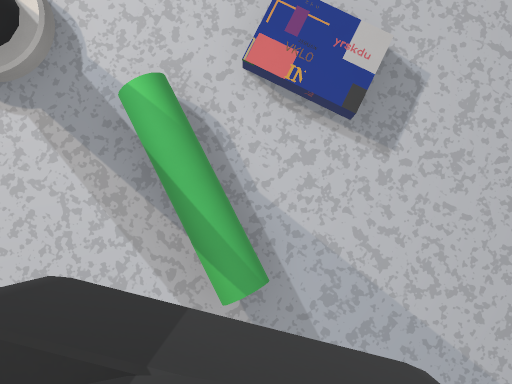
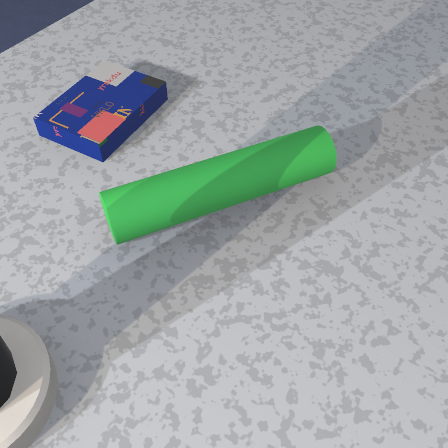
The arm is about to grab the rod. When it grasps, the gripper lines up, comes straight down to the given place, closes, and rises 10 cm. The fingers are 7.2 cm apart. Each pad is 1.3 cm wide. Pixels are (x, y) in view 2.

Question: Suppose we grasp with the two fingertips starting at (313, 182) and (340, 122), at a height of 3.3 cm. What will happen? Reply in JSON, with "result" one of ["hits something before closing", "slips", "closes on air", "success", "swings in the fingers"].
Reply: {"result": "slips"}
